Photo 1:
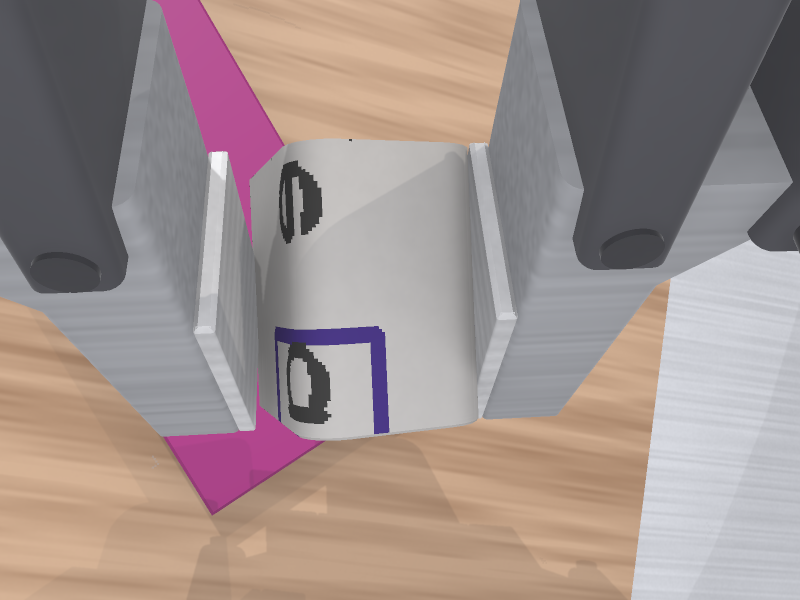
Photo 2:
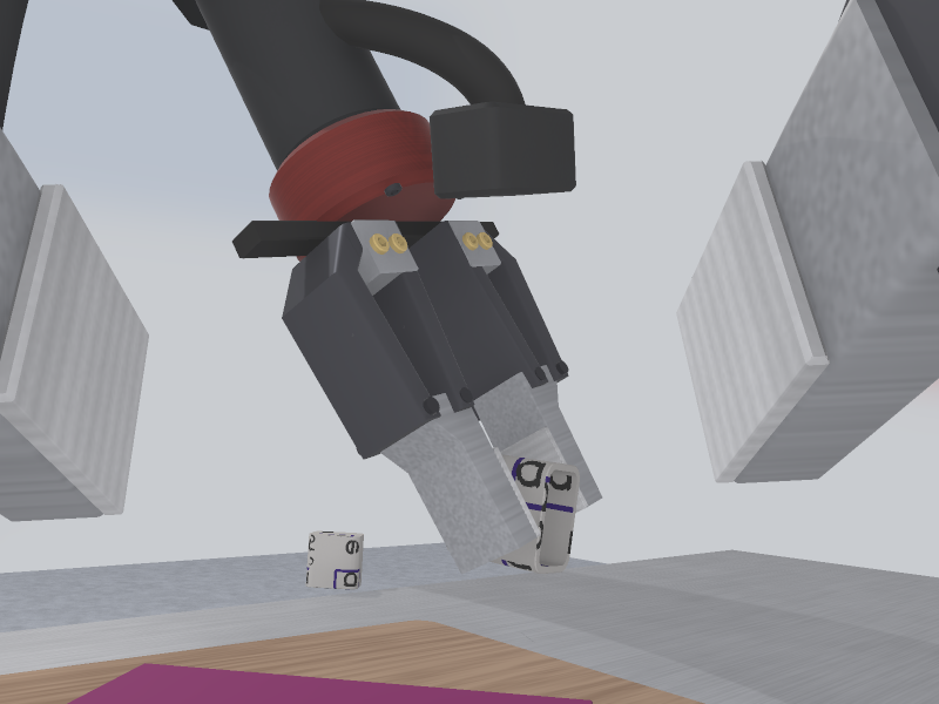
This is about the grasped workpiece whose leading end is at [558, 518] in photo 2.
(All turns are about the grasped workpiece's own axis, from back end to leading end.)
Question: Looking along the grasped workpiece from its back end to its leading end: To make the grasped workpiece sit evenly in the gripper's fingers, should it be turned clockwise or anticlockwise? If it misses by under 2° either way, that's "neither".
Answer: clockwise
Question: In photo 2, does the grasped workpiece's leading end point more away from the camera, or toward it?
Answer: toward
